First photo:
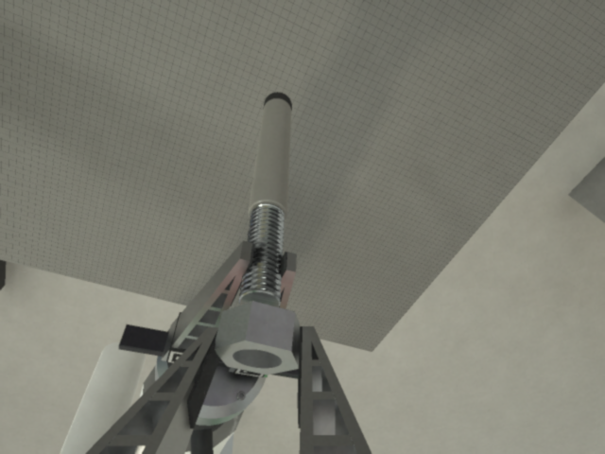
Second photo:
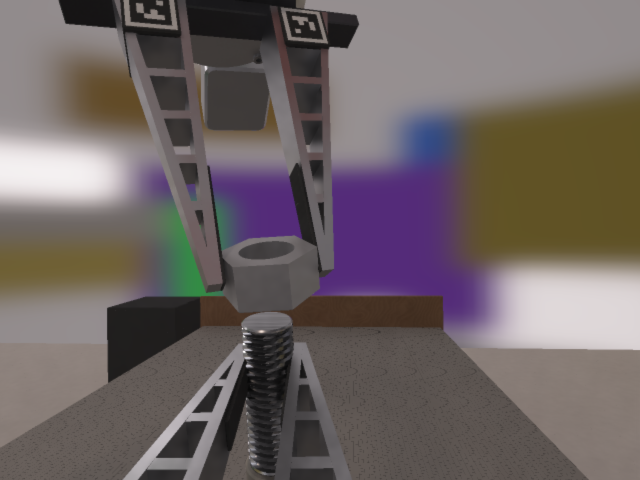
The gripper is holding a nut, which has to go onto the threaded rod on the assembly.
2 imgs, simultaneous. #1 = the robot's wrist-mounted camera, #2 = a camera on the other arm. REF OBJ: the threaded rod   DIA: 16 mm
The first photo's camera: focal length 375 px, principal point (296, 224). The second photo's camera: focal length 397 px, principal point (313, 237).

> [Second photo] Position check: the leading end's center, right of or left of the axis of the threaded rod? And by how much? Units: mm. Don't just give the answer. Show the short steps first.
Leading end at (271, 292), threaded rod at (266, 320)
Gap along the axis ≈ 8.3 mm
Pushed straight on, it lands at (272, 317)
Its miss has a component of 5.8 px right
Scale that way ≈ 3.3 px/mm
Offset = 5.8 / 3.3 = 1.8 mm
Final answer: right, 1.8 mm

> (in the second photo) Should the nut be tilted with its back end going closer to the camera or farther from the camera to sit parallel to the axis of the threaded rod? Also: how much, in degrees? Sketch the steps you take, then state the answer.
If it were straight, the nut would be seen about 72° from end-on
It's seen about 66° from end-on
Its back end leans 72 - 66 = 6° closer to the camera, so its leading end points farther from the camera
Final answer: farther, 6°

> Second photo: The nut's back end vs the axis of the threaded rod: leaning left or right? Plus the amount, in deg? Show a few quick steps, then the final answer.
Leading end at (271, 292)
10 mm back along its center line: (267, 261)
If it were straight, that would be at (269, 260)
The difference has a component of 2.0 px left
At about 3.38 px/mm, that's 2.0 / 3.38 = 0.6 mm
Its back end leans asin(0.6 / 10) = 3° that way, so its leading end points right
Final answer: left, 3°

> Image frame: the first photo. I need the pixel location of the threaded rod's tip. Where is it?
(259, 303)

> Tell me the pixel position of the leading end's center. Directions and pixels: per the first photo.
(263, 321)

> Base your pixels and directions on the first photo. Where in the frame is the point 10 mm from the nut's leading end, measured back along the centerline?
(258, 348)

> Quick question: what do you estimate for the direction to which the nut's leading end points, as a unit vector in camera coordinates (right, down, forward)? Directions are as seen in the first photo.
[0.09, -0.76, 0.64]

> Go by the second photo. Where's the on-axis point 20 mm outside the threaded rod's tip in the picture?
(263, 256)

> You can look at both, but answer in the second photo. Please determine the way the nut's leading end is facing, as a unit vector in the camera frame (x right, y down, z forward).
[0.07, 0.95, 0.29]

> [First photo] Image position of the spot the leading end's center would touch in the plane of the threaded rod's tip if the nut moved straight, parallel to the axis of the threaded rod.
(264, 301)

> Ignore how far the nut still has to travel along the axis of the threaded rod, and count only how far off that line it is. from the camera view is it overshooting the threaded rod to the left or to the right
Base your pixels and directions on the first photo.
to the right

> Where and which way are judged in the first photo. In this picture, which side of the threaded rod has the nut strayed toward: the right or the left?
It has strayed toward the right.

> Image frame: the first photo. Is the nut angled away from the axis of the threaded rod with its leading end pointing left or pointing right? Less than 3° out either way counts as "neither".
right

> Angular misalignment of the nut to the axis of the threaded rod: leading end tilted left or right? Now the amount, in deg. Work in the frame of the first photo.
right, 4°
